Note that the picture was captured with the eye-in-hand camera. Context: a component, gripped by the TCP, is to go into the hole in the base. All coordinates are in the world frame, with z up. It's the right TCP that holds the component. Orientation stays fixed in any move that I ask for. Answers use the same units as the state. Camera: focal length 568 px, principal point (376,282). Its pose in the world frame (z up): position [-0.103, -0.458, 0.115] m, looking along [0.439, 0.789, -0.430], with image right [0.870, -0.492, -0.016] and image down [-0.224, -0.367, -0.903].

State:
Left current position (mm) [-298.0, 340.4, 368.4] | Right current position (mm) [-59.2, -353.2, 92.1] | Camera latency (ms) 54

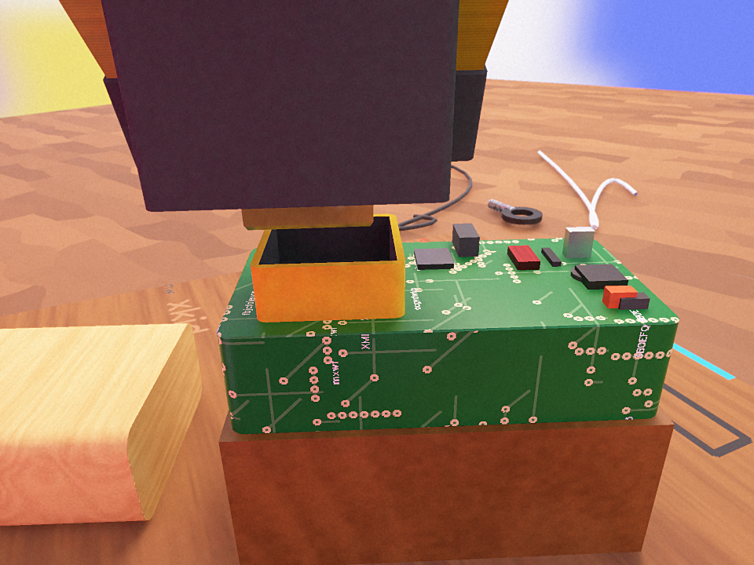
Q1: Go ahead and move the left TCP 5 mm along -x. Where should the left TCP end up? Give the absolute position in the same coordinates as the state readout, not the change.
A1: [-303.0, 340.4, 368.4]

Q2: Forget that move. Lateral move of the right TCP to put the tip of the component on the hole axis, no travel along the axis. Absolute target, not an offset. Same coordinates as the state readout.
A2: [-56.4, -355.3, 92.1]
